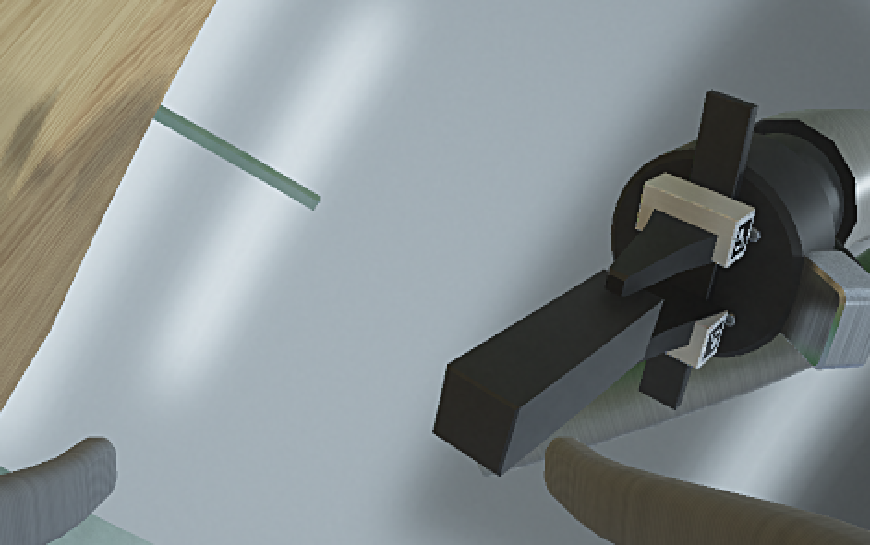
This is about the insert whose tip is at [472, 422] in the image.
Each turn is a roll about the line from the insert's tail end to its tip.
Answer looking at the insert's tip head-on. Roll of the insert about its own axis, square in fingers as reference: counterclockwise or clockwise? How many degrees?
clockwise, 3.8°
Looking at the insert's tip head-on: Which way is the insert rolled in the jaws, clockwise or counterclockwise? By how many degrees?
clockwise, 3.8°
